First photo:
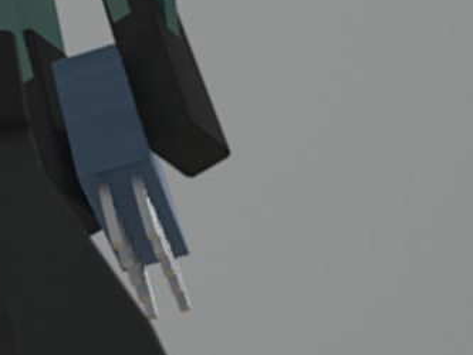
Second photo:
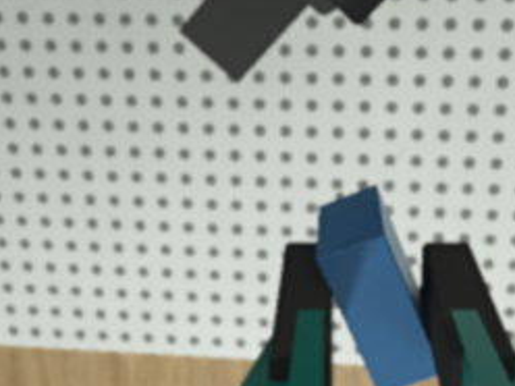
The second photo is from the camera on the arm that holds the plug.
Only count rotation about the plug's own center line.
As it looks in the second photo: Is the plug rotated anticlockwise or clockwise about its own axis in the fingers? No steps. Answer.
anticlockwise

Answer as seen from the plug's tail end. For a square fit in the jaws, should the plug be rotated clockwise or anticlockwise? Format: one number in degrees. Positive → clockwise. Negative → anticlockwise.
22

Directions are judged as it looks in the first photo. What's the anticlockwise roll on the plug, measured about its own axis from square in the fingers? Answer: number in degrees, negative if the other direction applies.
-22
